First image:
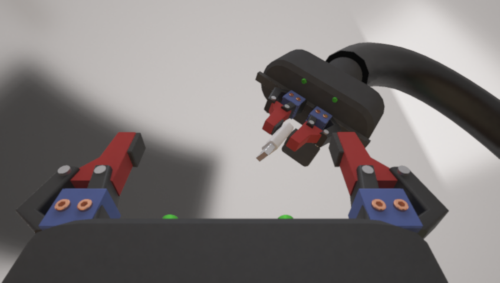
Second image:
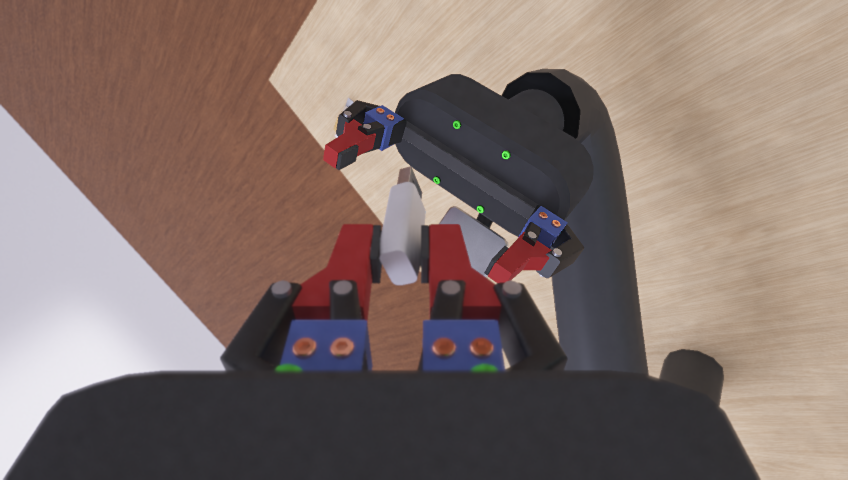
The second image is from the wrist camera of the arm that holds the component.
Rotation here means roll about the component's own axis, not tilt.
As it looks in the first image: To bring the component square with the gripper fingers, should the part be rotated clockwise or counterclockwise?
Counterclockwise
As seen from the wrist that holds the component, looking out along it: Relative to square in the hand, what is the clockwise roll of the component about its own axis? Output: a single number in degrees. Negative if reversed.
-19
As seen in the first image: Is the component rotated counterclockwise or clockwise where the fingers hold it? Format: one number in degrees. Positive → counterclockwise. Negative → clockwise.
-19
